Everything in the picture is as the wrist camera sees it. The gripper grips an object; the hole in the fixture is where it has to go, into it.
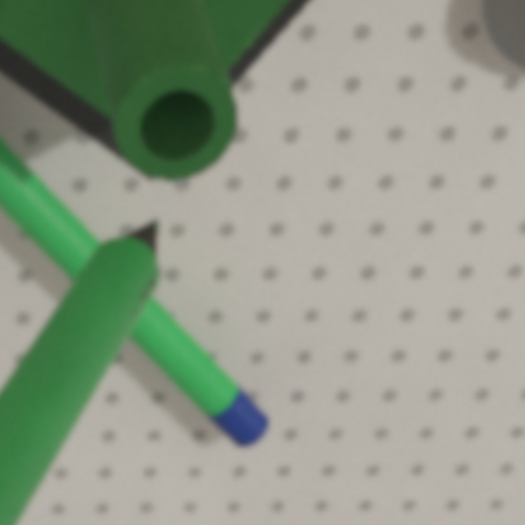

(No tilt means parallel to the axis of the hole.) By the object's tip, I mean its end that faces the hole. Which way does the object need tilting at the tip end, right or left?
Left

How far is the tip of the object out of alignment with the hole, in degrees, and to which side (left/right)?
18 degrees, right

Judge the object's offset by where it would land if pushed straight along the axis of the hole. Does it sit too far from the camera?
Yes.

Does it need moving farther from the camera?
No.

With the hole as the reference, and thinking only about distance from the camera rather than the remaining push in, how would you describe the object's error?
Further from the camera than the target

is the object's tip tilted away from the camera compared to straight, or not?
yes

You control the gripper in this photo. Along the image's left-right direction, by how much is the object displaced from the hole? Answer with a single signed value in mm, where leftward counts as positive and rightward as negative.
+6.5 mm

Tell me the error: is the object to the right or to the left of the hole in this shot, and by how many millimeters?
To the left, 6.5 millimeters
